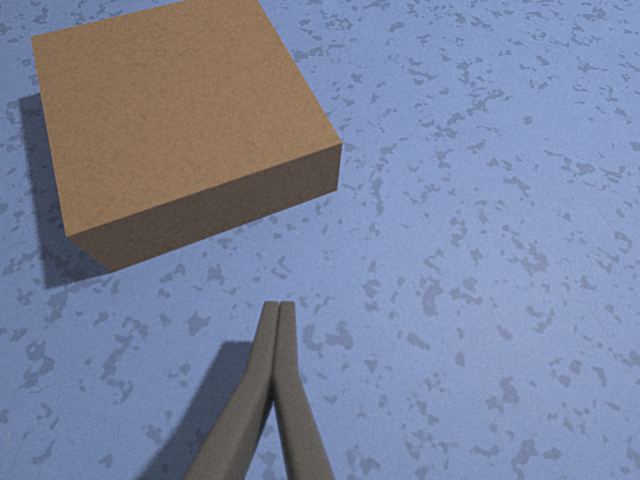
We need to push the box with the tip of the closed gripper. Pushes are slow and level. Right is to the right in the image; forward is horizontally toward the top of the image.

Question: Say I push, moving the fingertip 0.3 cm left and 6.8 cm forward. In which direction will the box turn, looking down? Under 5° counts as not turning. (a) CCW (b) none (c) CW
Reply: a

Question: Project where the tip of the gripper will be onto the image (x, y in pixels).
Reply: (280, 152)

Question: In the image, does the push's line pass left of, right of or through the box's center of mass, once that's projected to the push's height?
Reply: Right of it

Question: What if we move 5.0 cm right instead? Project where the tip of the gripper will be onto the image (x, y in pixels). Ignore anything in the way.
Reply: (434, 319)

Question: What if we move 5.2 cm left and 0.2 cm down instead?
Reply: (120, 319)
